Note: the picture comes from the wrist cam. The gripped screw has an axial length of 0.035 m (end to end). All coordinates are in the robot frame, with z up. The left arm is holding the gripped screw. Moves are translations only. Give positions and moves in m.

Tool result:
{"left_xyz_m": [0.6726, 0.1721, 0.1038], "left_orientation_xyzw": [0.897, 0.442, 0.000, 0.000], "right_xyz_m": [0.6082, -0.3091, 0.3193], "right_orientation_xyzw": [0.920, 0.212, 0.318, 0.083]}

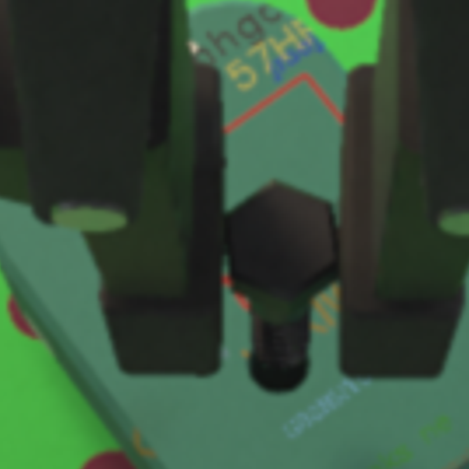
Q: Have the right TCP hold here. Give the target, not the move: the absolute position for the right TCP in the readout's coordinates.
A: [0.6082, -0.3091, 0.3193]
